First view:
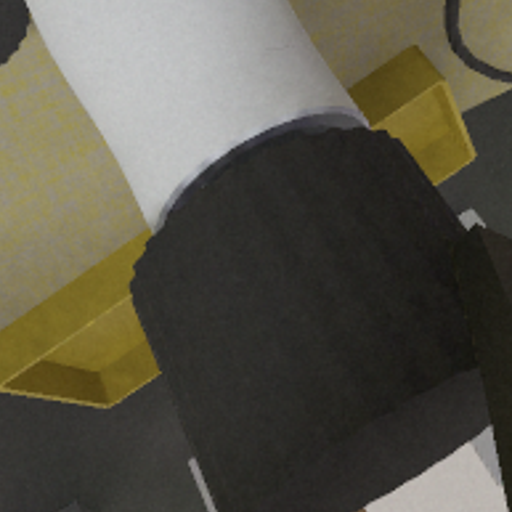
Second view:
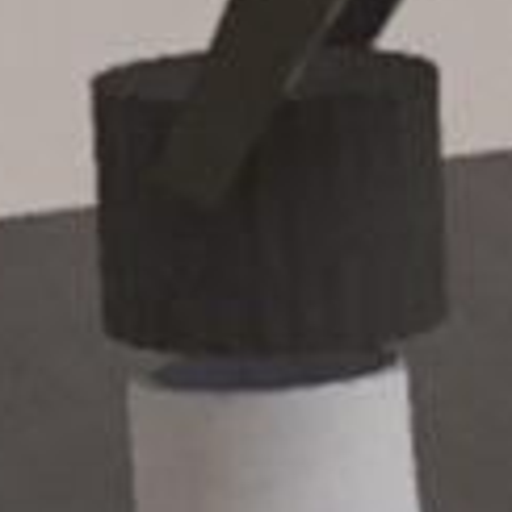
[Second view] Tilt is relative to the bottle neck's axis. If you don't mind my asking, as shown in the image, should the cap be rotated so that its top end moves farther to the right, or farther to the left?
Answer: Its top end should move 2° farther to the left.
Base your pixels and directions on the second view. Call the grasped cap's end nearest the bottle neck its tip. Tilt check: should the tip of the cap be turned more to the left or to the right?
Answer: right
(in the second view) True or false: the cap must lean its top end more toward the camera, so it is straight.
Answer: False
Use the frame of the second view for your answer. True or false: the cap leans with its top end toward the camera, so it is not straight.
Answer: True
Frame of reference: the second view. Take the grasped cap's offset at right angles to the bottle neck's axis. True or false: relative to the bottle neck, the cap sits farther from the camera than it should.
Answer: True
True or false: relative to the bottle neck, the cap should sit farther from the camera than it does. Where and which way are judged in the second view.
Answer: False
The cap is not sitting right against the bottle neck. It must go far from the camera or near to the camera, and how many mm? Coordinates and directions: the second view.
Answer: Near to the camera, by 1.2 mm.
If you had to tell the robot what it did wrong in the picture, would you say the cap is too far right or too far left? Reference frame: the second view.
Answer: I'd say it's too far right.
